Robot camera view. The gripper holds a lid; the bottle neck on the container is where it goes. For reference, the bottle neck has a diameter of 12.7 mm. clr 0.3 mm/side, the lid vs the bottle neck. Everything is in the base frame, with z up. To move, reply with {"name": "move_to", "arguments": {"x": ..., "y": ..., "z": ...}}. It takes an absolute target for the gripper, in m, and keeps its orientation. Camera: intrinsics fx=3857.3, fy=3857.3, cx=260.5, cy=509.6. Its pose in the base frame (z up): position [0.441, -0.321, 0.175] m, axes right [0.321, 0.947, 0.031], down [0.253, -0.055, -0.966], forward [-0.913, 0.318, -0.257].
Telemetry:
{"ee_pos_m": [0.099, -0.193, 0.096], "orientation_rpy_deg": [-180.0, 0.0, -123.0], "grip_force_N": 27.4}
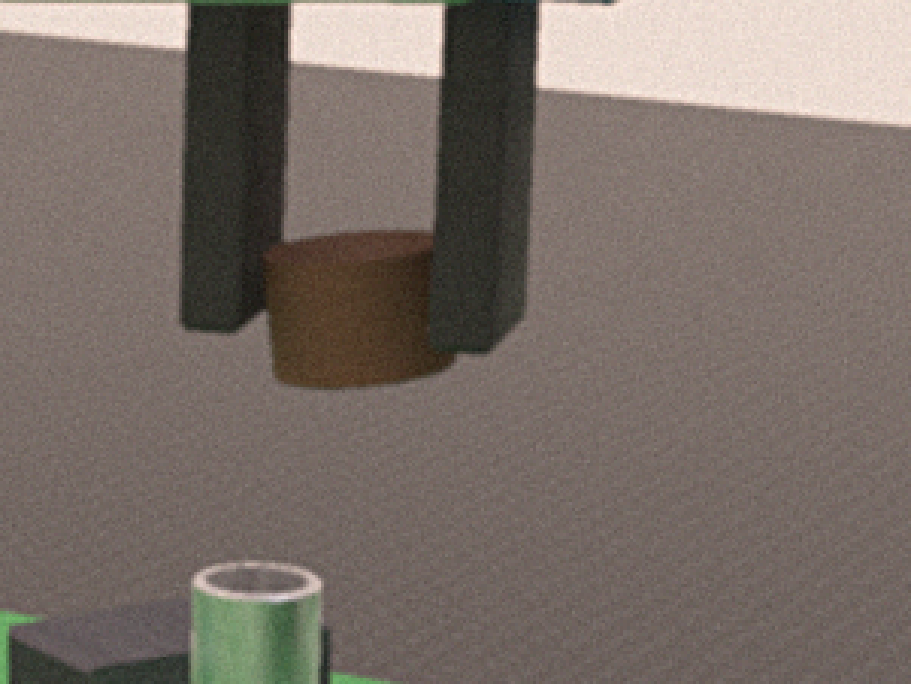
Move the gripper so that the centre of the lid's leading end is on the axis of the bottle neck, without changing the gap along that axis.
{"name": "move_to", "arguments": {"x": 0.095, "y": -0.202, "z": 0.096}}
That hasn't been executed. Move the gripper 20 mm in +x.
{"name": "move_to", "arguments": {"x": 0.119, "y": -0.193, "z": 0.096}}
